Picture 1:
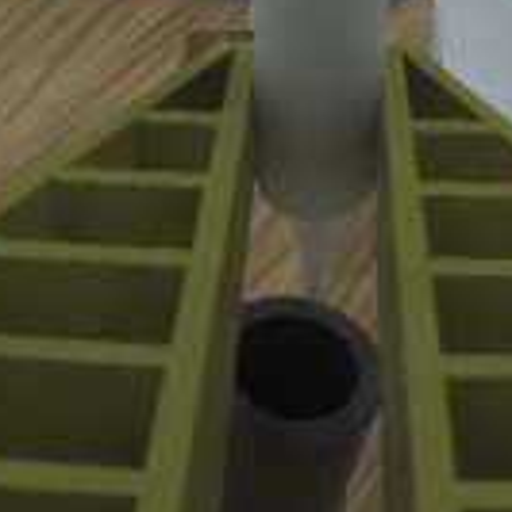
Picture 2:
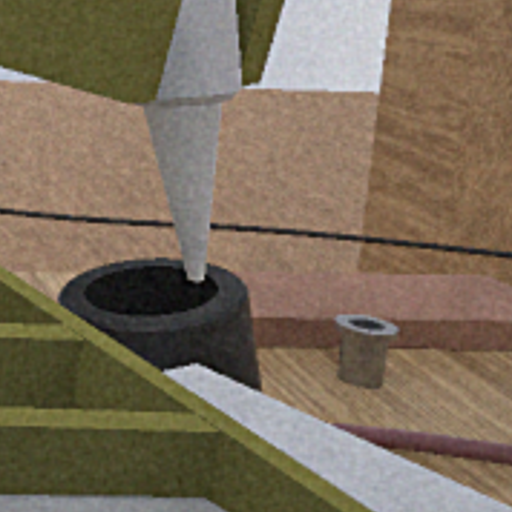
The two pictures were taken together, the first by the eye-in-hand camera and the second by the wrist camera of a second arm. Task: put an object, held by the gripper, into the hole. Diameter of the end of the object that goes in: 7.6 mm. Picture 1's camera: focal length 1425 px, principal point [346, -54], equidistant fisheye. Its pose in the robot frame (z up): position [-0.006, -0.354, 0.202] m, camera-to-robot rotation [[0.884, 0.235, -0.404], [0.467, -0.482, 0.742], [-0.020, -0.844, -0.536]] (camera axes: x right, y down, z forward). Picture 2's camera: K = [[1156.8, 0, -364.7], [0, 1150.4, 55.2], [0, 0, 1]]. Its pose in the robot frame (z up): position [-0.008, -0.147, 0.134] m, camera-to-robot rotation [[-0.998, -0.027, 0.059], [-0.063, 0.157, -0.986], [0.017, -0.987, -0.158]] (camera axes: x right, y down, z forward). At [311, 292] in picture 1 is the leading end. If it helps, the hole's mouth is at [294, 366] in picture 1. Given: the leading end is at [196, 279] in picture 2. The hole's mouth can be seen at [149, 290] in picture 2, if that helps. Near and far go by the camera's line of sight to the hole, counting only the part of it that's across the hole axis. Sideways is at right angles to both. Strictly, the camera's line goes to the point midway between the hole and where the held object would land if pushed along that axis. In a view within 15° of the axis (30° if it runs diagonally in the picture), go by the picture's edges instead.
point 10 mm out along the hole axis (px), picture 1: [310, 310]
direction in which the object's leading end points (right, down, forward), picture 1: [-0.03, 0.75, 0.66]
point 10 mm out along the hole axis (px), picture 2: [136, 204]
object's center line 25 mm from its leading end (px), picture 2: [176, 40]
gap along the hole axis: 3 mm
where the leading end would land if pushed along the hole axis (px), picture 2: [200, 310]
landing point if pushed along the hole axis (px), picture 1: [306, 311]

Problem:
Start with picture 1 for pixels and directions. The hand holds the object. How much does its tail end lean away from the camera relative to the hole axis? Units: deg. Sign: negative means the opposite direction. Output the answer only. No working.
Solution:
-5

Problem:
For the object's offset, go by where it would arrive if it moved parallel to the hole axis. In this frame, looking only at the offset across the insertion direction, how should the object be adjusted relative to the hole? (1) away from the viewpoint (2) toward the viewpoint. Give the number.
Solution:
2

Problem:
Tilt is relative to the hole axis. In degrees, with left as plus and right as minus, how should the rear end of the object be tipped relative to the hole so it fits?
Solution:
-8°

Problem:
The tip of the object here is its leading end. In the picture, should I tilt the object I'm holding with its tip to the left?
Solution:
Yes

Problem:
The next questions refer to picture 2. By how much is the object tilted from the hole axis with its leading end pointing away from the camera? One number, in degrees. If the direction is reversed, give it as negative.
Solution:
-9

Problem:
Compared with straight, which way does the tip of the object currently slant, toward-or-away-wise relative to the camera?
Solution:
Toward the camera
